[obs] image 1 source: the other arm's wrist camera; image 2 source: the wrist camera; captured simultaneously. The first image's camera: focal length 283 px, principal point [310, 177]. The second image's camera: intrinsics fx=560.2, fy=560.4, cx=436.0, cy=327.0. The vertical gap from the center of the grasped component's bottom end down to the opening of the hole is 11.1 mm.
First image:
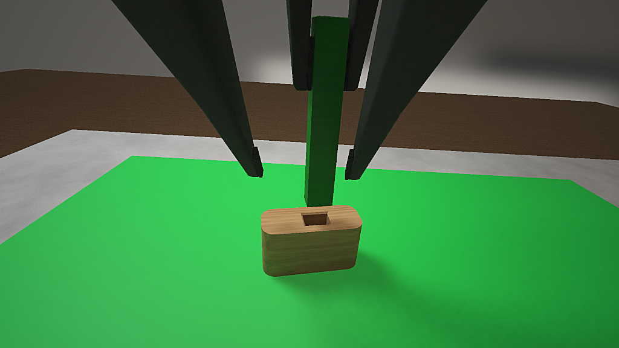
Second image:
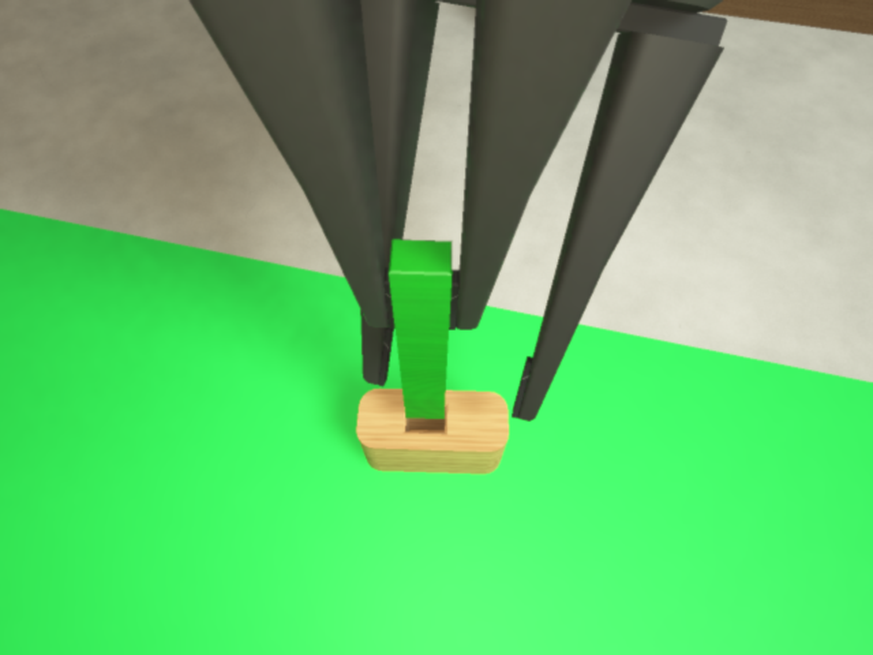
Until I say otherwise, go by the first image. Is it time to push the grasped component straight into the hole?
Yes. It's lined up and straight, so guide it straight in.
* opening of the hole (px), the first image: [316, 218]
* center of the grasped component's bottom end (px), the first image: [317, 202]
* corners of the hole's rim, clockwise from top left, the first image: [302, 213], [327, 212], [331, 223], [305, 225]
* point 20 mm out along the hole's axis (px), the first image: [319, 188]
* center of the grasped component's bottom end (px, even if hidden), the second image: [425, 406]
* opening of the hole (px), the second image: [425, 417]
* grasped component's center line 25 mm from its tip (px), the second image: [424, 377]
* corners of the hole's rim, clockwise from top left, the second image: [406, 404], [445, 405], [444, 432], [404, 430]
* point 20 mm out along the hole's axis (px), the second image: [424, 397]
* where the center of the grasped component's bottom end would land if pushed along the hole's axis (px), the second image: [425, 417]
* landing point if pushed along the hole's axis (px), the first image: [316, 218]
